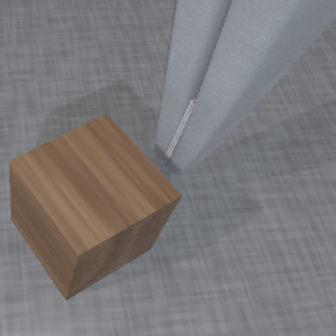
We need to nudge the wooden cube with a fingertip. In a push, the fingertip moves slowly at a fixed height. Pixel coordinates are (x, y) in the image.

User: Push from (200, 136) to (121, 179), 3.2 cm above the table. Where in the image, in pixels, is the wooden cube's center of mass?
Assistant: (85, 209)

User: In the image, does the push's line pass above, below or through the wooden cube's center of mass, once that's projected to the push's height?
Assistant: Through it

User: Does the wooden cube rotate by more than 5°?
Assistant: No.
